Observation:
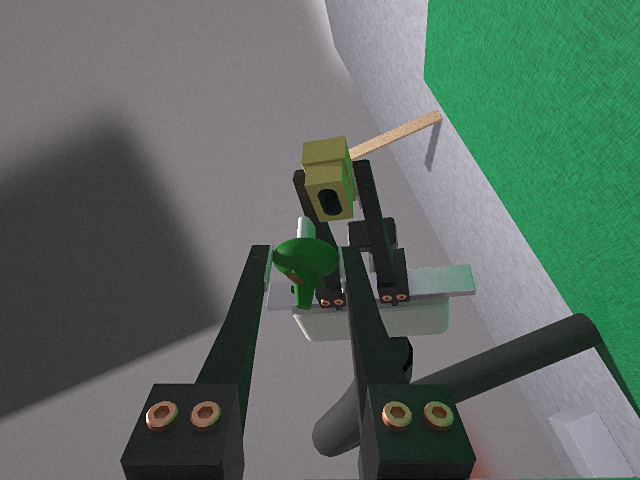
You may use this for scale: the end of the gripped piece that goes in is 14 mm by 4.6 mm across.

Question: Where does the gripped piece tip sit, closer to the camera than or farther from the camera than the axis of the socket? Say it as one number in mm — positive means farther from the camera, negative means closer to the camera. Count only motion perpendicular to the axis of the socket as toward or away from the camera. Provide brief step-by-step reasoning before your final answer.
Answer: Tip at [307, 222], socket at [330, 202]
Gap along the axis ≈ 6.5 mm
Pushed straight in, it lands at [308, 210]
Its miss has a component of 8.6 px farther from the camera
Scale that way ≈ 1.5 px/mm
Offset = 8.6 / 1.5 = 5.7 mm
Answer: 5.7
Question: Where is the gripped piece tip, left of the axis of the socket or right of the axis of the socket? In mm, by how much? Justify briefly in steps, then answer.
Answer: Tip at [307, 222], socket at [330, 202]
Gap along the axis ≈ 6.5 mm
Pushed straight in, it lands at [308, 210]
Its miss has a component of 21.8 px left
Scale that way ≈ 2.38 px/mm
Offset = 21.8 / 2.38 = 9.2 mm
Answer: left, 9.2 mm
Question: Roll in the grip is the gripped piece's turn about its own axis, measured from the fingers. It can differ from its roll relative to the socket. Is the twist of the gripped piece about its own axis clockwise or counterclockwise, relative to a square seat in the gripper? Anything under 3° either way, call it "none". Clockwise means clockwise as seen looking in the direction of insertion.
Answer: counterclockwise
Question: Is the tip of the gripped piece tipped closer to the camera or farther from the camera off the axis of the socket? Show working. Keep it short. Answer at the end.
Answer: If it were straight, the gripped piece would be seen about 53° from end-on
It's seen about 68° from end-on
Its tail end leans 68 - 53 = 15° farther from the camera, so its tip points closer to the camera
Answer: closer
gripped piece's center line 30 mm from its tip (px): [304, 294]
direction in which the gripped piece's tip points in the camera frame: [0.03, -0.93, 0.36]
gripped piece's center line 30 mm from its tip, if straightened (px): [303, 287]
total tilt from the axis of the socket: 14°
